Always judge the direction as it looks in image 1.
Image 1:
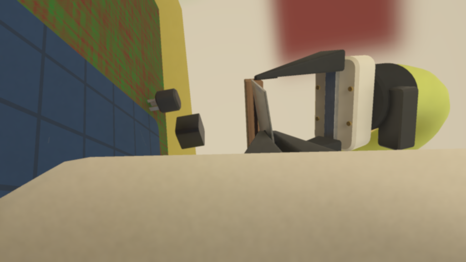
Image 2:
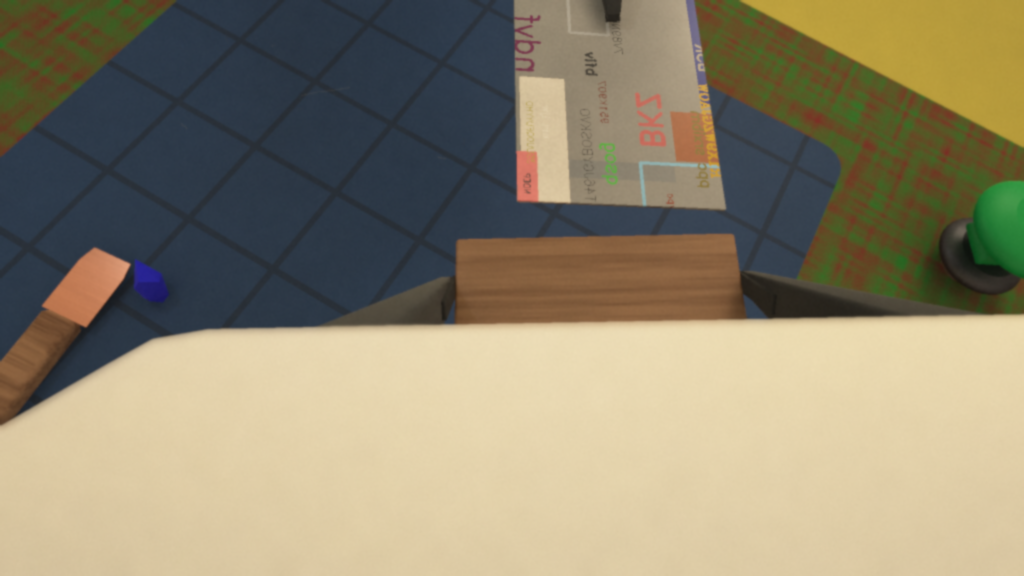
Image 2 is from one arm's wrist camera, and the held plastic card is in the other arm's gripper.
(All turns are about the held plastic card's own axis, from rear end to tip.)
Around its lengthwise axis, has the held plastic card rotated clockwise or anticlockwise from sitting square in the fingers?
anticlockwise
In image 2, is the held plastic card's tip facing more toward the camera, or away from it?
toward
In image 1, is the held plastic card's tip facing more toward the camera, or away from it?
away
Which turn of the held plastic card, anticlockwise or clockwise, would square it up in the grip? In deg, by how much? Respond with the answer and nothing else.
9° clockwise
